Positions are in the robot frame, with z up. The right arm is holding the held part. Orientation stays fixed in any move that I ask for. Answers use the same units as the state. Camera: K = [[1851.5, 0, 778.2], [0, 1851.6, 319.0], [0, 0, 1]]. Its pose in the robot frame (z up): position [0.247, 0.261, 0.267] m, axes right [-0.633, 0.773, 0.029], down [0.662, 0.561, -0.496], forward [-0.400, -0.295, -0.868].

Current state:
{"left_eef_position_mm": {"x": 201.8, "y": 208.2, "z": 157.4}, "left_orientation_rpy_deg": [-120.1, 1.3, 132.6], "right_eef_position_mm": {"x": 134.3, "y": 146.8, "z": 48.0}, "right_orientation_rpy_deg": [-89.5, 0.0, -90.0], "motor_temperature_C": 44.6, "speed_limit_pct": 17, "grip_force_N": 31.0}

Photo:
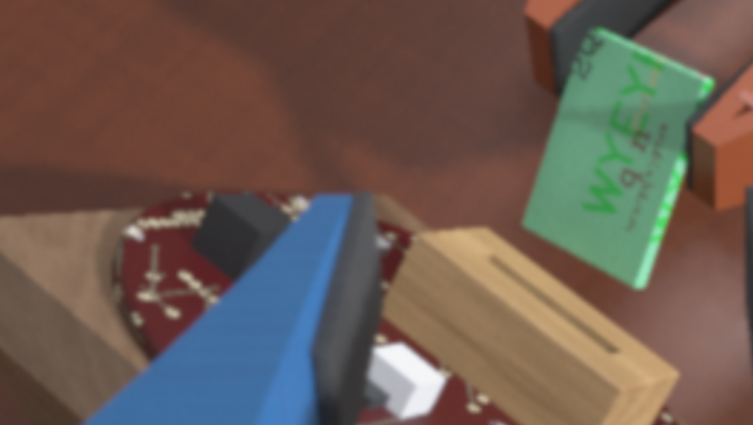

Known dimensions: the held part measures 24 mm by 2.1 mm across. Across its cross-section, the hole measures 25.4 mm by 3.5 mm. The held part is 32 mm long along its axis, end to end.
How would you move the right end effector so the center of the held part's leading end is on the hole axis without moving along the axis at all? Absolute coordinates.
{"x": 141.6, "y": 150.8, "z": 55.7}
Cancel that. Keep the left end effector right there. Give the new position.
{"x": 201.8, "y": 208.2, "z": 157.4}
